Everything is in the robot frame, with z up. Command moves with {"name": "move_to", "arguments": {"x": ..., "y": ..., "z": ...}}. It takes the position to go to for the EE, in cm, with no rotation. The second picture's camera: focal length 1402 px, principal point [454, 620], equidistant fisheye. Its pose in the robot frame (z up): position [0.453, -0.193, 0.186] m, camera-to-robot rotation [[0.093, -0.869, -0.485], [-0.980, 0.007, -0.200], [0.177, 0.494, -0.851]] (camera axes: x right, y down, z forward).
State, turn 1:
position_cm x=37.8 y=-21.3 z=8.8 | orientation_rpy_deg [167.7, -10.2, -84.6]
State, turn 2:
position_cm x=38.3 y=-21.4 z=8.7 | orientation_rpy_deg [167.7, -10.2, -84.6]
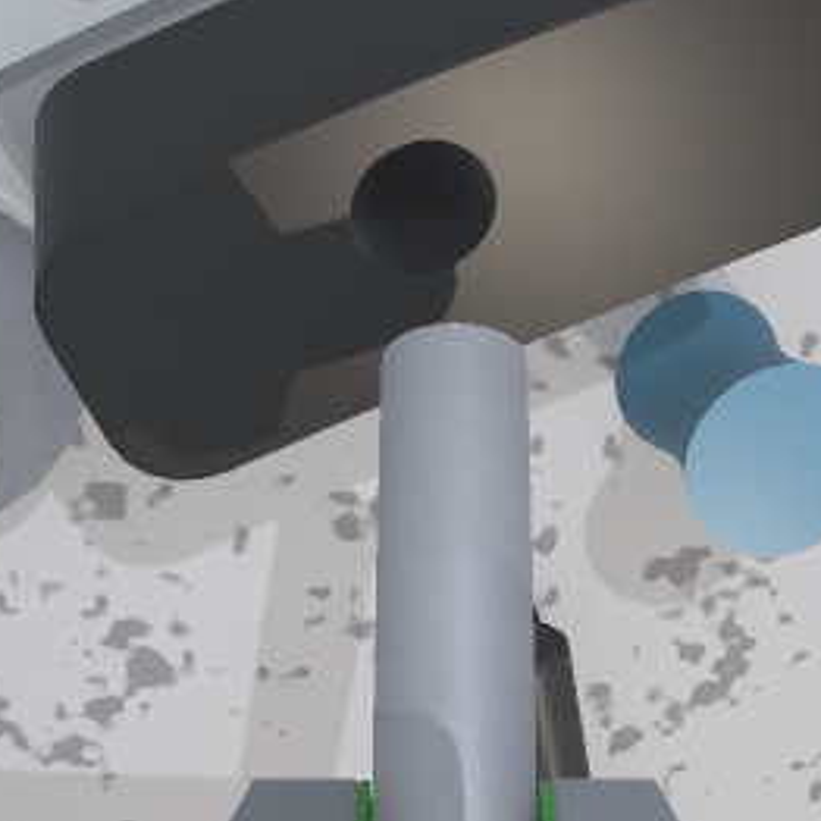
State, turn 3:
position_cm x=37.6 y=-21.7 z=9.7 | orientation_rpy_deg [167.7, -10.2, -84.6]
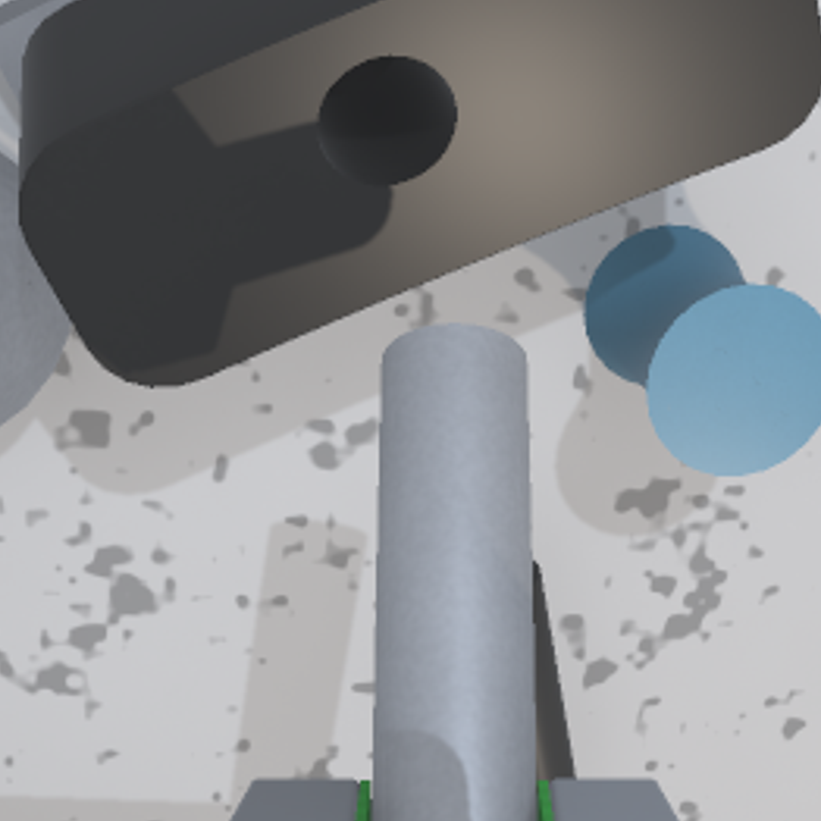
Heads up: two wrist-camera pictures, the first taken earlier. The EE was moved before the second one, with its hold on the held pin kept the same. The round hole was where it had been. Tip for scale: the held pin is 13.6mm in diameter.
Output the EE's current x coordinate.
37.6 cm
